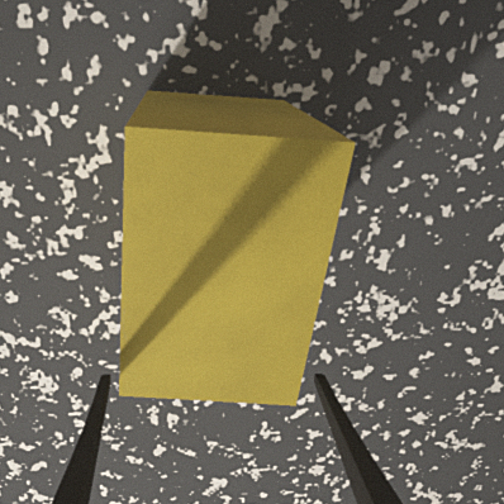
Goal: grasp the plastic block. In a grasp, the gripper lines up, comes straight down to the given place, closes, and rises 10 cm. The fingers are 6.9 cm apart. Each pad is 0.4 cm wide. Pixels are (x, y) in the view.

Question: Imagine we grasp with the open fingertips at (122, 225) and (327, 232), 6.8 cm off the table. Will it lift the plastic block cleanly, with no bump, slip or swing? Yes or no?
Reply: Yes
